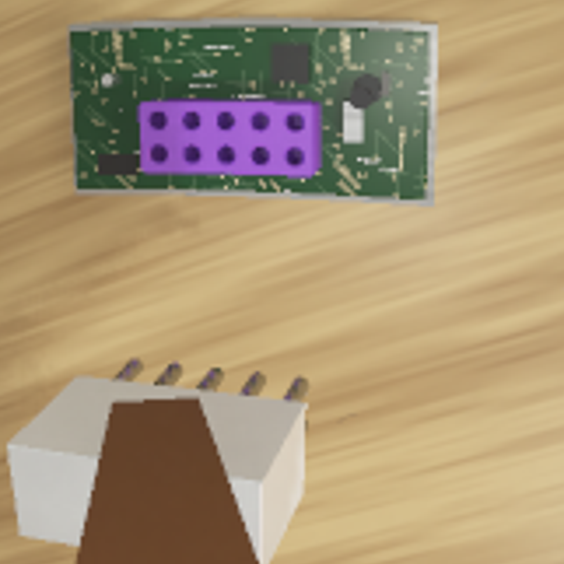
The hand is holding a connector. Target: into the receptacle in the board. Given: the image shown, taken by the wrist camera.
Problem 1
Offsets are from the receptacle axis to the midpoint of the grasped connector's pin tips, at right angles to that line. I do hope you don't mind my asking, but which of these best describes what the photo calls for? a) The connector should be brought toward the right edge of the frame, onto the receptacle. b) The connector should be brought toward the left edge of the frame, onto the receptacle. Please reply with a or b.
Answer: b
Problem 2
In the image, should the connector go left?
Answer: Yes
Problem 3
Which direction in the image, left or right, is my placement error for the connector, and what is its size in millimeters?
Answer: Right, 11.1 mm
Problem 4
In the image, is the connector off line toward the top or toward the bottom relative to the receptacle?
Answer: Toward the bottom
